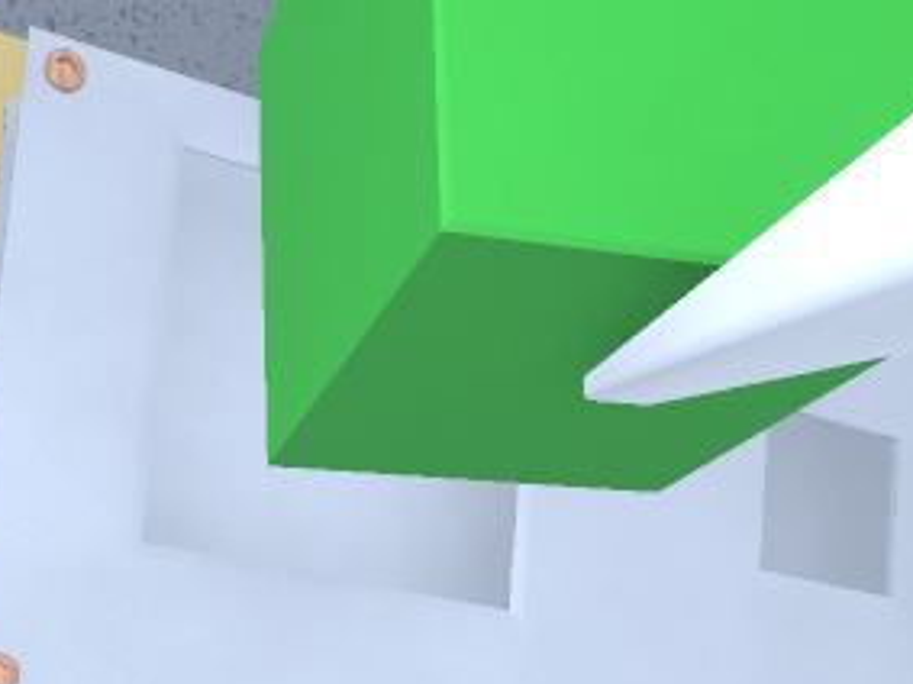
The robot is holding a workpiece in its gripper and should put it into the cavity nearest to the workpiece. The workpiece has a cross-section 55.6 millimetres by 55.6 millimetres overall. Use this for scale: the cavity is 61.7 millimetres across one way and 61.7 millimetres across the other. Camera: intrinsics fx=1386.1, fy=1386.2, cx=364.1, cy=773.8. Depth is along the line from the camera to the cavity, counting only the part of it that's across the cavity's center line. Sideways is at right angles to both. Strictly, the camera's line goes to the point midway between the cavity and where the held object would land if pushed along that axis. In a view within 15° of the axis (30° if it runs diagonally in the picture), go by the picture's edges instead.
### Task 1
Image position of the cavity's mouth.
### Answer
x=354, y=385

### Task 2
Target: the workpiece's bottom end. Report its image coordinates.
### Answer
x=462, y=281

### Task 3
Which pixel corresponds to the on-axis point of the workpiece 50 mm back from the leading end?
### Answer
x=642, y=64

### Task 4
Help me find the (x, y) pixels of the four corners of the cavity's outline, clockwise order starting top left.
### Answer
x=183, y=142, x=538, y=250, x=511, y=609, x=143, y=540

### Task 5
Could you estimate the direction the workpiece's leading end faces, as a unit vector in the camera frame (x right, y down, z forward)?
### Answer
[-0.30, 0.10, 0.95]

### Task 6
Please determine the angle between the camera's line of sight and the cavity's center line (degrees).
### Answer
30 degrees

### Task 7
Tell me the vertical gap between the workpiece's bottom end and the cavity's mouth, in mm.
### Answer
34.2 mm

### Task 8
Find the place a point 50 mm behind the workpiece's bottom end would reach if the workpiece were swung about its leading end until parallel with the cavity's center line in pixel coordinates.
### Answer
x=687, y=90

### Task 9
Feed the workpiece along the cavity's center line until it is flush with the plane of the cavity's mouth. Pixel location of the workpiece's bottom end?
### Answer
x=362, y=365

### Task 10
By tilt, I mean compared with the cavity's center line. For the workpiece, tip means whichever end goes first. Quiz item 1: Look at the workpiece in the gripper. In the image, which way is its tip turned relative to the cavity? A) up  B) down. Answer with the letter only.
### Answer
B

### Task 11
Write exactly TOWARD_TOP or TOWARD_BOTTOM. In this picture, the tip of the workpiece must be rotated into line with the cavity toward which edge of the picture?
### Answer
TOWARD_TOP

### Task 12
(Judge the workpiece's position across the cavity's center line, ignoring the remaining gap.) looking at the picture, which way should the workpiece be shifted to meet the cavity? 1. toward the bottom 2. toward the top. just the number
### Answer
1

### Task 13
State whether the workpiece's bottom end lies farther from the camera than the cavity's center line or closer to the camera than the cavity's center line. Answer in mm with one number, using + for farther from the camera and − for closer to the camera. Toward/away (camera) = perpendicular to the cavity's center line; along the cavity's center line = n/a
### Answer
+3.4

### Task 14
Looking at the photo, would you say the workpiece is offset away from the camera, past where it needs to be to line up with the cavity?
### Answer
Yes

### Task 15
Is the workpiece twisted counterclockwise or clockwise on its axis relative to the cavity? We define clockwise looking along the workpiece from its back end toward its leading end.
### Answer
counterclockwise

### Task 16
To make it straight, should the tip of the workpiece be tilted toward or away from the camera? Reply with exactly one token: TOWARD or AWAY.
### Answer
TOWARD

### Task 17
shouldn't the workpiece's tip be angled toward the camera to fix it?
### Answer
yes
